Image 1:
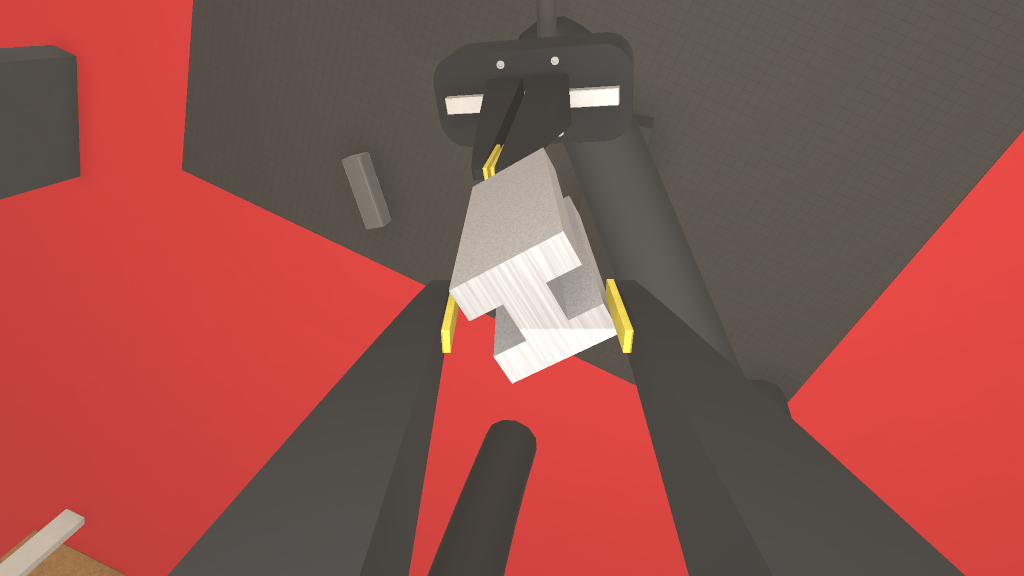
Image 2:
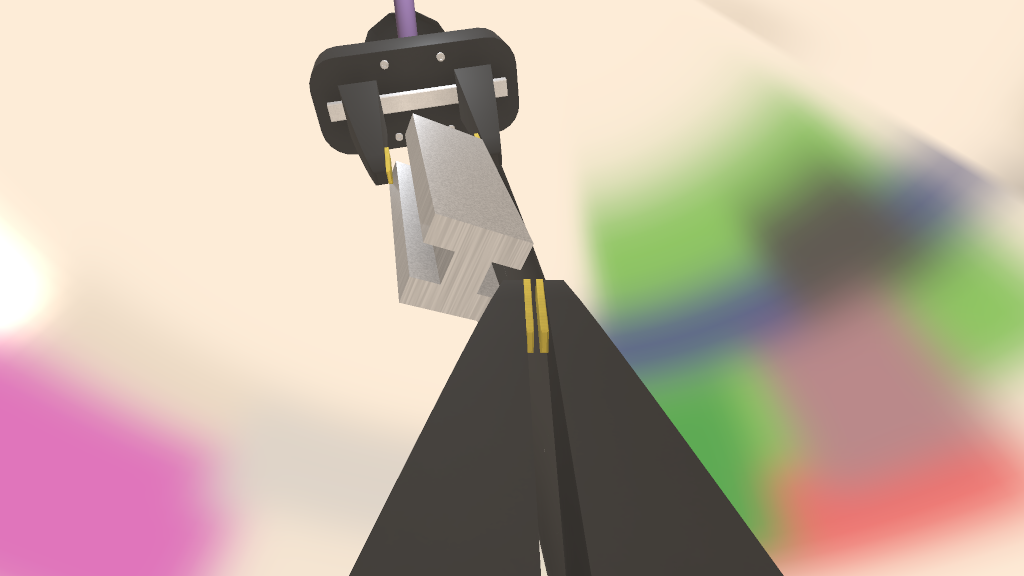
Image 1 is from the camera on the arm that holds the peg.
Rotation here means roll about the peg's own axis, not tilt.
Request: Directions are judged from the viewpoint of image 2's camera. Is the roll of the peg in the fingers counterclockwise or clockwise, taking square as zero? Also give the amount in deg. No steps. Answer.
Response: 29 degrees clockwise
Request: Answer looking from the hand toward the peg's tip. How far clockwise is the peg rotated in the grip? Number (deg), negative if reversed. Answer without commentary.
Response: -29
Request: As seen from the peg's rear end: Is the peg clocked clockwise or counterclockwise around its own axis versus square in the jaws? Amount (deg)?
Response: 29 degrees counterclockwise
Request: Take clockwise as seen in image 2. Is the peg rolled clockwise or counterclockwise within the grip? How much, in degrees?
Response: 29 degrees clockwise
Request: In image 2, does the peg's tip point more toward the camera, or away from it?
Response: Toward
